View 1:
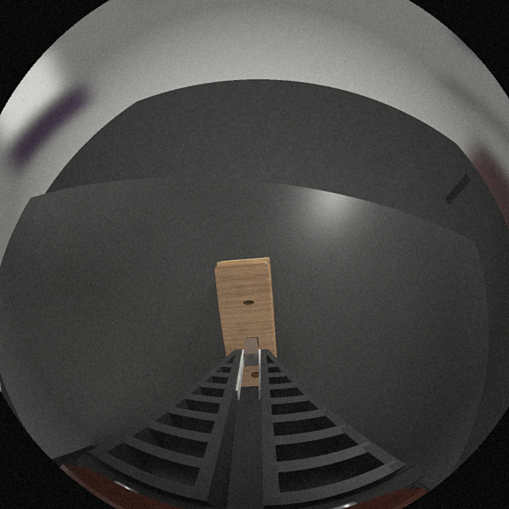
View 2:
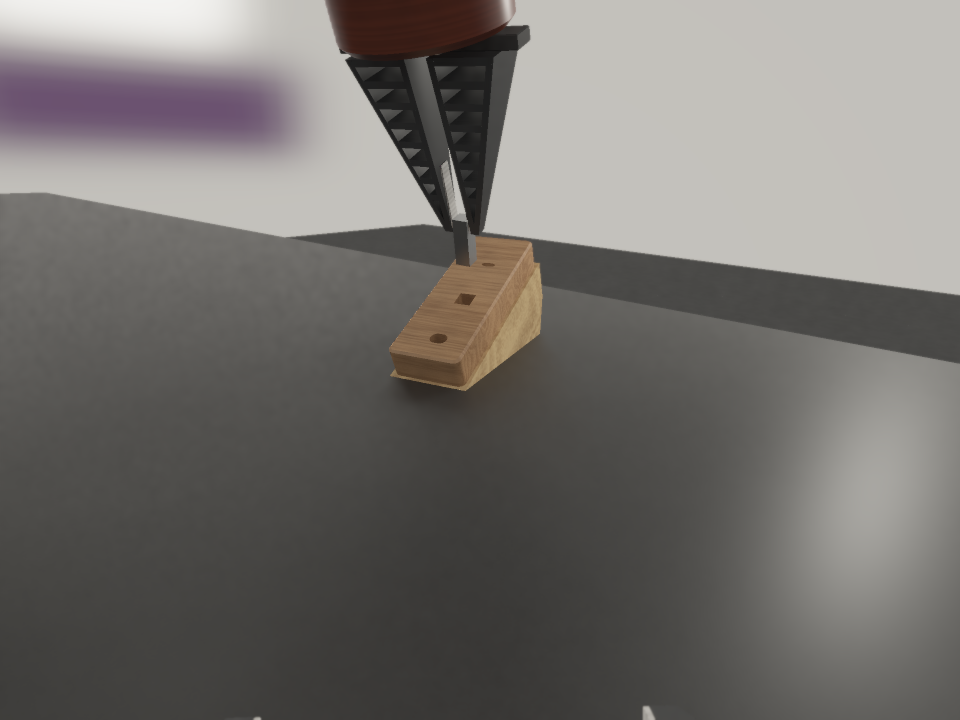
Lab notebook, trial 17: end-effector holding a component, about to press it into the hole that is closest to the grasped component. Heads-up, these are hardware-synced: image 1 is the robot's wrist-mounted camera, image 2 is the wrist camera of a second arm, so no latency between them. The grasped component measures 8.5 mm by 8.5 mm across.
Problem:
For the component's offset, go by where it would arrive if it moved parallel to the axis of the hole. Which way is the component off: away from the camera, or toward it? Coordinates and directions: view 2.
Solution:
away
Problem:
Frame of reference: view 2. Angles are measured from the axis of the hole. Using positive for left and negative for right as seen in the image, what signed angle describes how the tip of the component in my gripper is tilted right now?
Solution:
5.6°
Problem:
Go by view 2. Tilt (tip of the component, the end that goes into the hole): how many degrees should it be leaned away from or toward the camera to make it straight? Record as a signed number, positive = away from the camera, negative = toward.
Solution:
3.3°
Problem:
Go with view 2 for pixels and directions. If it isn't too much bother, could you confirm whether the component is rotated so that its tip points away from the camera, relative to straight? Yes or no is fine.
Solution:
No
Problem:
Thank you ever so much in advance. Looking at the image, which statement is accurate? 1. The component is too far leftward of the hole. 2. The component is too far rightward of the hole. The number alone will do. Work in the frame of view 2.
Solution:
2
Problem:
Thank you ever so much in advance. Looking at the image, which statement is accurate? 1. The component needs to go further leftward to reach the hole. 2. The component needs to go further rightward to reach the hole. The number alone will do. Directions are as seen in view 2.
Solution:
1
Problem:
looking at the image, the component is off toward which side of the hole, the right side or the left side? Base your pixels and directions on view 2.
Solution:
the right side
